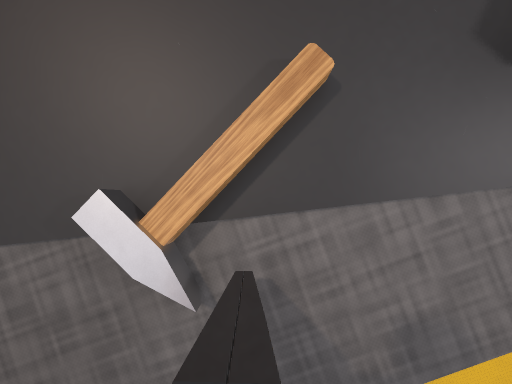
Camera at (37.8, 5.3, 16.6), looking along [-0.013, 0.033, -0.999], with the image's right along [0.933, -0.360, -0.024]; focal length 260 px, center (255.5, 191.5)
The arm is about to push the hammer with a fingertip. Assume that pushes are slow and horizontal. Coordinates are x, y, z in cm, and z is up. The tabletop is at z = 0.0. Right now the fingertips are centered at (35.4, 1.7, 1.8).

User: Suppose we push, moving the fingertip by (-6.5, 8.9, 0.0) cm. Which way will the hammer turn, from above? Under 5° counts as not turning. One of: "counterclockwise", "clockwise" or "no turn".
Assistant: no turn

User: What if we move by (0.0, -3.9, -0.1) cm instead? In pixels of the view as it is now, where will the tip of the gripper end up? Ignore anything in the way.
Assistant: (269, 338)

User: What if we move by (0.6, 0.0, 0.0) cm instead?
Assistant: (254, 269)

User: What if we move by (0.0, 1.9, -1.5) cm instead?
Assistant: (234, 237)
